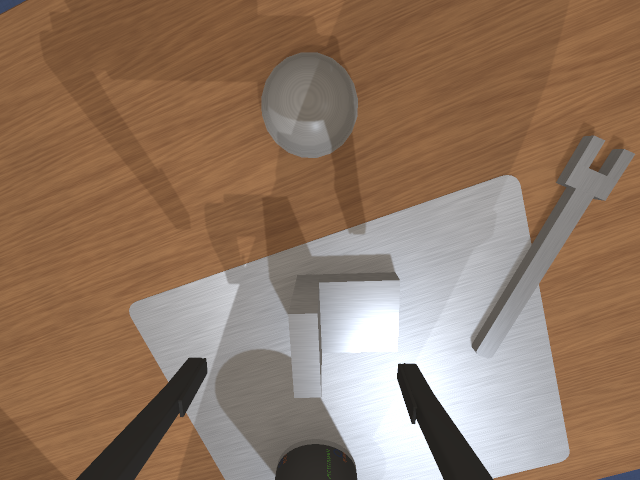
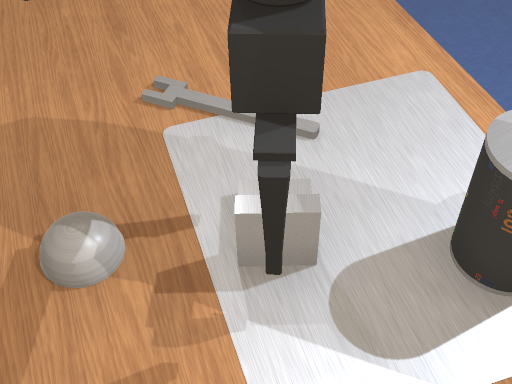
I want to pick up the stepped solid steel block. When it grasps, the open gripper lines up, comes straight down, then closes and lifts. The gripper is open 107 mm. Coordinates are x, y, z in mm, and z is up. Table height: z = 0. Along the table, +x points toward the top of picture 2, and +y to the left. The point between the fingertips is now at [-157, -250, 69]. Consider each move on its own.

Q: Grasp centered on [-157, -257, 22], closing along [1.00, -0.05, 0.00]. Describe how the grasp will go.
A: It's held firmly, and lifts cleanly.

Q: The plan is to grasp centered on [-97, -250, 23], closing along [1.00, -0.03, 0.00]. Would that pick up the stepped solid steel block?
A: No

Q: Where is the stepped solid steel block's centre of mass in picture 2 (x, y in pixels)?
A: [276, 222]

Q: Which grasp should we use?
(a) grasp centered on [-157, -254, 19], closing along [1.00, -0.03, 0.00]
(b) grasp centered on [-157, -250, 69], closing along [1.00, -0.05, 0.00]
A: (a)

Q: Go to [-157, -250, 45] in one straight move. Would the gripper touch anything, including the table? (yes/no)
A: no

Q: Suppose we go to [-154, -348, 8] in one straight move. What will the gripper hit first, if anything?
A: Nothing
